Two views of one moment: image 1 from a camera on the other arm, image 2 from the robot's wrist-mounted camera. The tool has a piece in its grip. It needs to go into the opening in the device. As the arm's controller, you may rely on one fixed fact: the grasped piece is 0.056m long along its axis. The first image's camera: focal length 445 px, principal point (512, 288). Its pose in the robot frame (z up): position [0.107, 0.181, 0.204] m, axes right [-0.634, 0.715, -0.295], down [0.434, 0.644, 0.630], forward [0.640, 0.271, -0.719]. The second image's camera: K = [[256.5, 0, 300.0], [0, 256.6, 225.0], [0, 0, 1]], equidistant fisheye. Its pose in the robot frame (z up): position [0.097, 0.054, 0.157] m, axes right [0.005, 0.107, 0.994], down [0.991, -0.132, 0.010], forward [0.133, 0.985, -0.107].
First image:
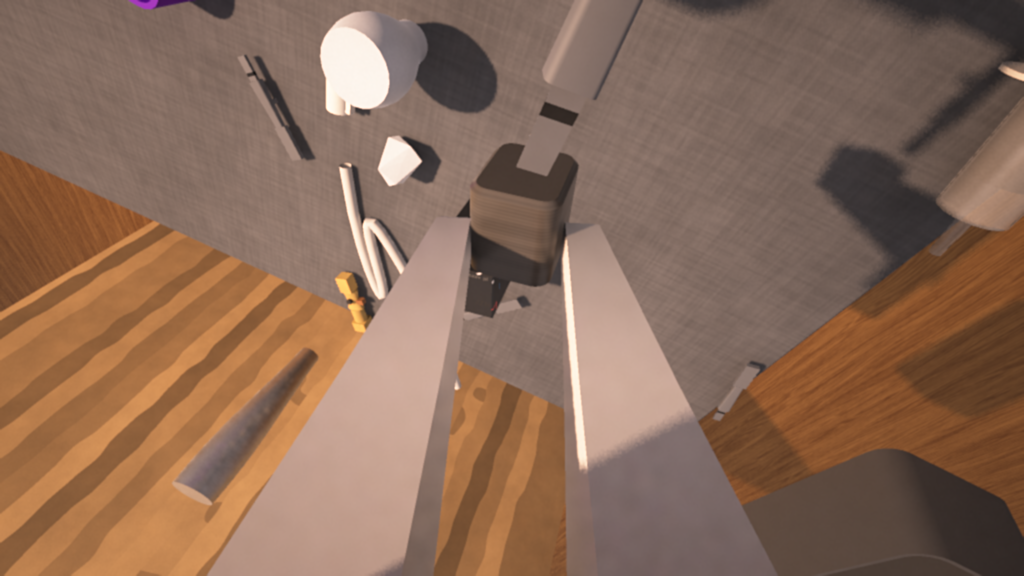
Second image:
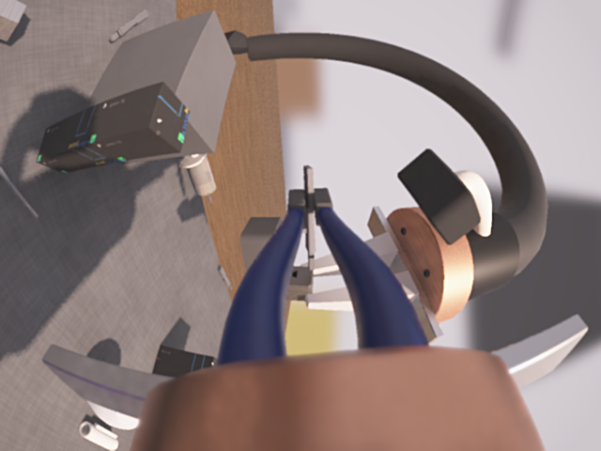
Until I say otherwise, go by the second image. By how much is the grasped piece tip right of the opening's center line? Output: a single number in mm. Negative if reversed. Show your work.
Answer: Leading end at (311, 268), opening at (294, 274)
Gap along the axis ≈ 4.8 mm
Pushed straight in, it lands at (311, 273)
Its miss has a component of 16.5 px right
Scale that way ≈ 1.77 px/mm
Offset = 16.5 / 1.77 = 9.3 mm
=> +9.3
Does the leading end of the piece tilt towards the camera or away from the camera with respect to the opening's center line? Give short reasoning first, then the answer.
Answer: If it were straight, the piece would be seen about 35° from end-on
It's seen about 53° from end-on
Its tail end leans 53 - 35 = 18° away from the camera, so its leading end points towards the camera
=> towards
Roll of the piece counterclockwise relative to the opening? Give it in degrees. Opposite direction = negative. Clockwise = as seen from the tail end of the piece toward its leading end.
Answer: +21
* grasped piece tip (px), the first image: (530, 166)
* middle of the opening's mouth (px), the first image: (536, 165)
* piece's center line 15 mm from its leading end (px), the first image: (580, 61)
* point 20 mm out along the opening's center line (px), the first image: (550, 27)
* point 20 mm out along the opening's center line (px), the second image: (292, 251)
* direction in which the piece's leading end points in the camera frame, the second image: [0.04, 0.89, 0.46]
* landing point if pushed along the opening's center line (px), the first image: (528, 196)
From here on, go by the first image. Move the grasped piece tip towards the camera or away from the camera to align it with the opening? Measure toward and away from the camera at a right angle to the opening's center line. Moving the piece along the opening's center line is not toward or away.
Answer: away
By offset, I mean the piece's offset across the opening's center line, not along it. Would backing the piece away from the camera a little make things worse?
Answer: No
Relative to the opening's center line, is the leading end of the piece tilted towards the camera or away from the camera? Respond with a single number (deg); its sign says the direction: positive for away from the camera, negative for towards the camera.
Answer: +2
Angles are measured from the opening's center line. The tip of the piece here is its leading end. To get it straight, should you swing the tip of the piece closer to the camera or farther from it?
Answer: closer
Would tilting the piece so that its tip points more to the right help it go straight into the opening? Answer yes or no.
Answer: yes
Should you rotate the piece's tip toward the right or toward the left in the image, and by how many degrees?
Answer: Toward the right, 18°
